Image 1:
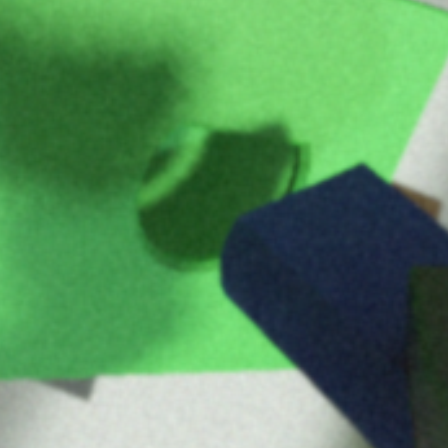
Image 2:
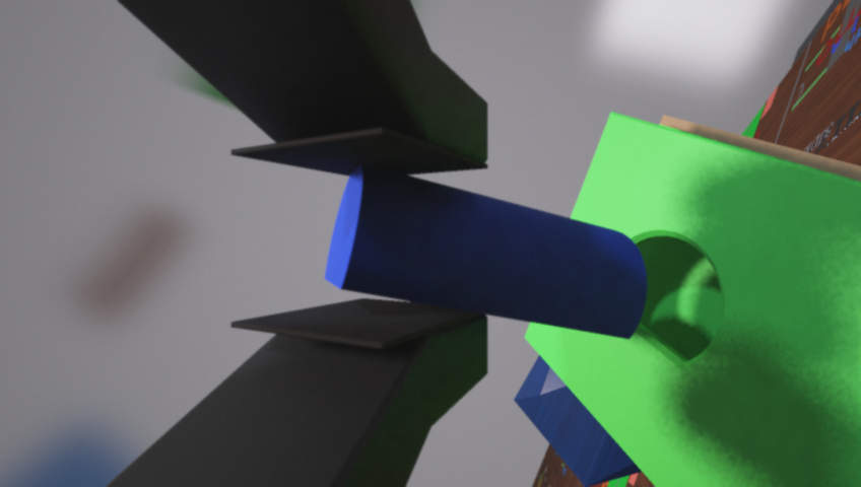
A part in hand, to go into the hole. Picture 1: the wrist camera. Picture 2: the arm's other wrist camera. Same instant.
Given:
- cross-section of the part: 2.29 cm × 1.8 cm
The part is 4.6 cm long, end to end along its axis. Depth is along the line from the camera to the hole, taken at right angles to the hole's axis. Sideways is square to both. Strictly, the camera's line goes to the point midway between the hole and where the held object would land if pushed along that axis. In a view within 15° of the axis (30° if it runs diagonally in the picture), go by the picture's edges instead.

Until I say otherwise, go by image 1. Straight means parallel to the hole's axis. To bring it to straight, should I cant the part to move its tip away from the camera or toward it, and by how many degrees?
Tip away from the camera, 10°
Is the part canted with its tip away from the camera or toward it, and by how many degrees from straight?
Tip toward the camera, 10°
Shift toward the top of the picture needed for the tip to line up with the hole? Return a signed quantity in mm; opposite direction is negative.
-2.0
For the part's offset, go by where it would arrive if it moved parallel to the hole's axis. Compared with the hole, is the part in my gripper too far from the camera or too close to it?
It's too far from the camera.
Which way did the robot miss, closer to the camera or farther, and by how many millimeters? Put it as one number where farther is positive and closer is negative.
+2.3 mm
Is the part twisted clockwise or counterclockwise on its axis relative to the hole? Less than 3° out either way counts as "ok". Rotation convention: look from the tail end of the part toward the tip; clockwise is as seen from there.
Counterclockwise
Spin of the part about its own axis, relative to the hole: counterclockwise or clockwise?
Counterclockwise
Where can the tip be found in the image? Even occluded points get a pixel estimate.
(296, 229)
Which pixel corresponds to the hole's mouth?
(227, 187)
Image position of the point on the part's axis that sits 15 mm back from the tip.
(382, 307)
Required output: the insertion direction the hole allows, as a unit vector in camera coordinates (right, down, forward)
[-0.56, -0.46, 0.69]
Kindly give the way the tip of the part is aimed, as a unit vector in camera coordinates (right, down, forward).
[-0.64, -0.53, 0.55]
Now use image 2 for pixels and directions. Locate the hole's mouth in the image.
(654, 299)
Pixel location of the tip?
(596, 292)
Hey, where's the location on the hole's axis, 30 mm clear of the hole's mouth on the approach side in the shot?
(519, 295)
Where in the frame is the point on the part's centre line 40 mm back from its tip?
(378, 247)
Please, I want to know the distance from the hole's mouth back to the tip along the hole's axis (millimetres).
11.2 mm
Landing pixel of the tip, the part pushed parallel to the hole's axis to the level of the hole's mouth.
(641, 293)
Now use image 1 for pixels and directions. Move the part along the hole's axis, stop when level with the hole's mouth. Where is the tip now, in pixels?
(247, 184)
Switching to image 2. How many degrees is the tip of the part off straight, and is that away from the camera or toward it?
6°, toward the camera
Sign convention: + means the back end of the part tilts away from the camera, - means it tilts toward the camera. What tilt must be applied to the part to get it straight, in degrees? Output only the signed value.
-6
